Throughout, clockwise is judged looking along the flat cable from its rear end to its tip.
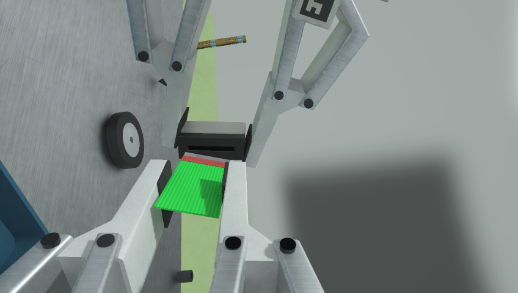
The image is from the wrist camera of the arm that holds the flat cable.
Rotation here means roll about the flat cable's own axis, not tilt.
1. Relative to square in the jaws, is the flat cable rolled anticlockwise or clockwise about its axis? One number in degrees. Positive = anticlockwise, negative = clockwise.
-10

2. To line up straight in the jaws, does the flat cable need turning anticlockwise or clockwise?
anticlockwise
